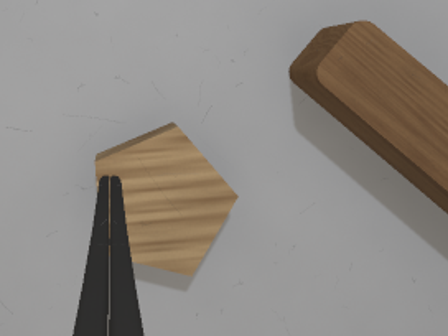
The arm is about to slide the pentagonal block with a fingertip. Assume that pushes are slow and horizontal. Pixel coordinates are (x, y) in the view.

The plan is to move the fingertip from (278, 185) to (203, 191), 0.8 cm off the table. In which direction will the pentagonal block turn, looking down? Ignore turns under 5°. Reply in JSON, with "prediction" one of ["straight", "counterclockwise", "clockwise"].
{"prediction": "straight"}
